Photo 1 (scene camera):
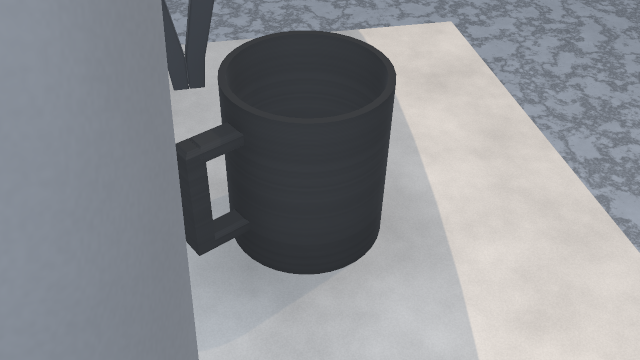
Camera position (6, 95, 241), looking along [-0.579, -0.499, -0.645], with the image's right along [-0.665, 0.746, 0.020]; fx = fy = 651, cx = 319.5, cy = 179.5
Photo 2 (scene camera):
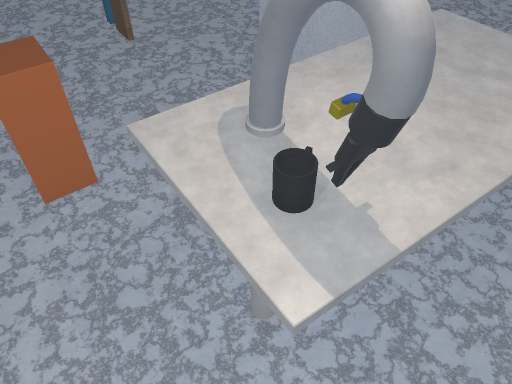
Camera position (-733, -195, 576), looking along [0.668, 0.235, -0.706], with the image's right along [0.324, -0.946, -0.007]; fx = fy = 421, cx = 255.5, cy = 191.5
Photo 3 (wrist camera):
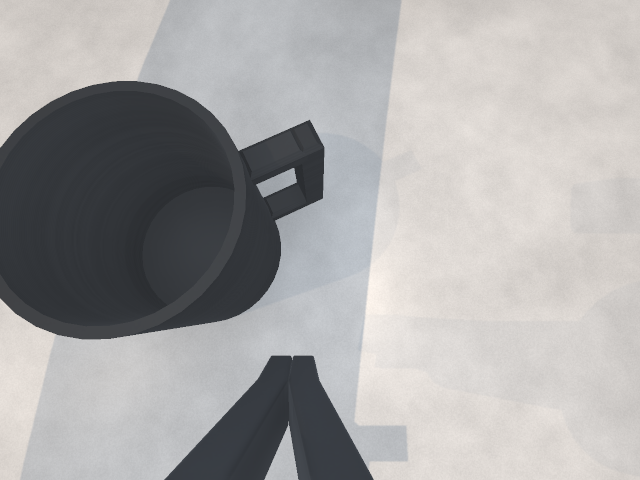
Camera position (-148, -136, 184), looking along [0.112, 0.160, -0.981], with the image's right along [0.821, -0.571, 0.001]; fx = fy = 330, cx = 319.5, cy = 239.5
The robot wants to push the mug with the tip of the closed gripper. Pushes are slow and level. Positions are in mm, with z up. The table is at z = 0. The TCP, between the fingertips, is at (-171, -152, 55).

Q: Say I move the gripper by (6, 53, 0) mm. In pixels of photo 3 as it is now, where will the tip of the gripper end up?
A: (229, 251)

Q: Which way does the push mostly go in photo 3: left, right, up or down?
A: up

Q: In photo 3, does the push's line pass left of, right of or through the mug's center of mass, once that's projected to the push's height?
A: Right of it

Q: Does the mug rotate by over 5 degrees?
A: Yes
